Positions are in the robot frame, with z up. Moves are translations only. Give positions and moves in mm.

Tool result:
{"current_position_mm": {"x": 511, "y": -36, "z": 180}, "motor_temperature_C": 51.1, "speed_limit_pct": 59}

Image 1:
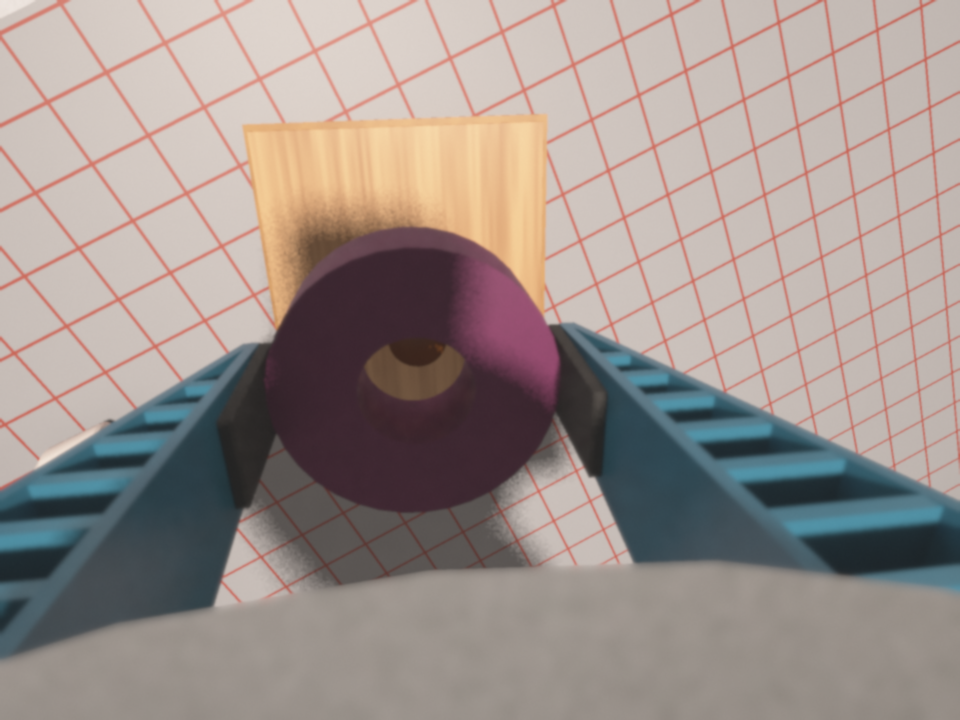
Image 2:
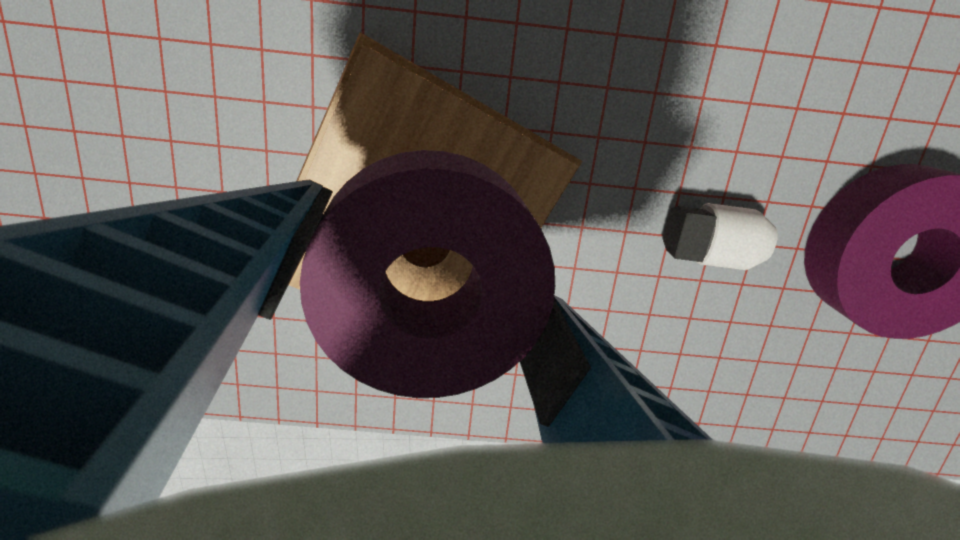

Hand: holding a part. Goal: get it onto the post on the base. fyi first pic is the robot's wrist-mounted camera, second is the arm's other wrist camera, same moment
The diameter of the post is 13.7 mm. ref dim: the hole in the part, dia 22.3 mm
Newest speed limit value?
59%

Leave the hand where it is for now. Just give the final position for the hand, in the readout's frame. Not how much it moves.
{"x": 511, "y": -36, "z": 180}
